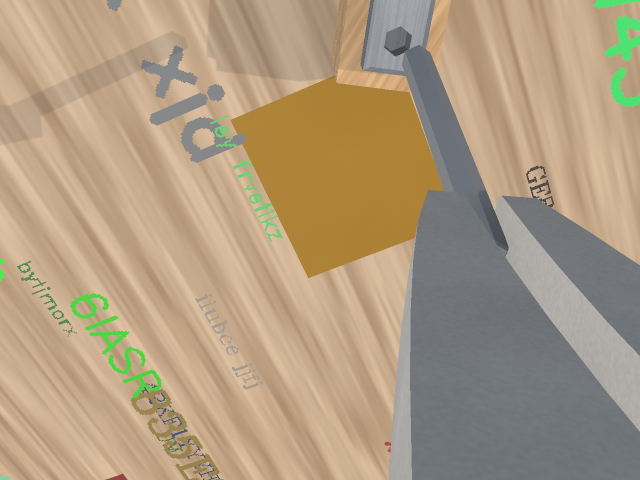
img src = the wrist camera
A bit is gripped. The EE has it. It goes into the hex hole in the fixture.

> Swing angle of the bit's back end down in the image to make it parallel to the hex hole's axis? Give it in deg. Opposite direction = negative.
-18.9

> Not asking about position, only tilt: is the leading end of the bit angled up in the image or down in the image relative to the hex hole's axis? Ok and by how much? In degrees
up, 18.9°

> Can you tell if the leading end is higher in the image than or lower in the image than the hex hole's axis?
lower

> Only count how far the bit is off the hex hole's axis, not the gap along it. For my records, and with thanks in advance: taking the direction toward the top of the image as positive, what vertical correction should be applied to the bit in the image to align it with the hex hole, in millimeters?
+1.3 mm

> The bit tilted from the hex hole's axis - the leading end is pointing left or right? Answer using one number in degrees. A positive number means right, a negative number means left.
-3.3

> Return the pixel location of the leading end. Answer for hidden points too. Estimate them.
[415, 57]

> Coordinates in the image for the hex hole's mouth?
[397, 41]

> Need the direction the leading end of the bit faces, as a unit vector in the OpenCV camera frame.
[-0.08, -0.71, 0.70]

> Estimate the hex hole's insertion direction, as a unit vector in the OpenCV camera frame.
[-0.02, -0.44, 0.90]

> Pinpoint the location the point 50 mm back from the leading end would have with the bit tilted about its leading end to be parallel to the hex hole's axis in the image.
[454, 101]

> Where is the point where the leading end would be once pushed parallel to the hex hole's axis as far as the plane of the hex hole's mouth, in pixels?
[405, 45]
